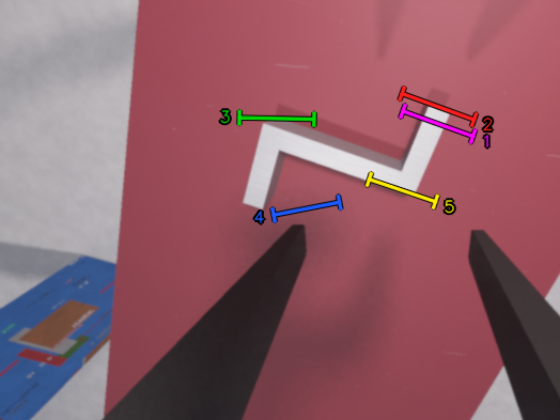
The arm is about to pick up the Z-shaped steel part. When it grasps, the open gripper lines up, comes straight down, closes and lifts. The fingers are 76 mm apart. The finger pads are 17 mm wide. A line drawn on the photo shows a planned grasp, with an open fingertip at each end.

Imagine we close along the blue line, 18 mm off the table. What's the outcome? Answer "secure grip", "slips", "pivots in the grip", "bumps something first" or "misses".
misses
